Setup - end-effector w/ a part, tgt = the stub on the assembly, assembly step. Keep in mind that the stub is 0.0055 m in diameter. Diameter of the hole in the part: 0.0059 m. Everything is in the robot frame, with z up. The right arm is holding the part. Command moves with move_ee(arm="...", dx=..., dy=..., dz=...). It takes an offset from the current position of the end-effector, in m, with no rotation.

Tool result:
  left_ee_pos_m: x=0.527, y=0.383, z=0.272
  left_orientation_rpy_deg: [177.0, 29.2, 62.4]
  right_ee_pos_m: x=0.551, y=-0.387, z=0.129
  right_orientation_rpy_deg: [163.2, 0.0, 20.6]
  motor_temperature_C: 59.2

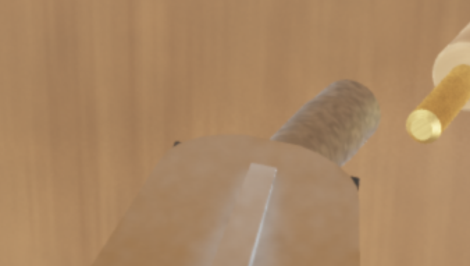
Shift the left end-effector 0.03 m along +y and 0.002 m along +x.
move_ee(arm="left", dx=0.002, dy=0.030, dz=0.000)
